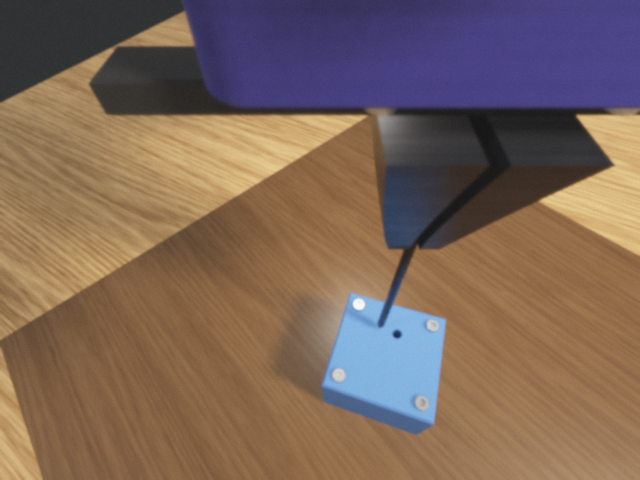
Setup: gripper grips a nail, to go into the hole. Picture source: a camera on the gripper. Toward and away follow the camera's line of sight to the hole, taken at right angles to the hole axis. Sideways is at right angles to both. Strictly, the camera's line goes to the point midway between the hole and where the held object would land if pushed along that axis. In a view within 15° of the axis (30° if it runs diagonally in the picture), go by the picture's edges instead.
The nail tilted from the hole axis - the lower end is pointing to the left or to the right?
Left

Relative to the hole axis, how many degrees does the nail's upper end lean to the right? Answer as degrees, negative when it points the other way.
2
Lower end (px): (379, 327)
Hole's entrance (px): (397, 333)
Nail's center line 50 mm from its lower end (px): (402, 266)
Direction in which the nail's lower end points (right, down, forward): [0.00, 0.59, 0.81]
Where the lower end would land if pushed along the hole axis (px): (379, 328)
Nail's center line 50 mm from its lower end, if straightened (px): (397, 266)
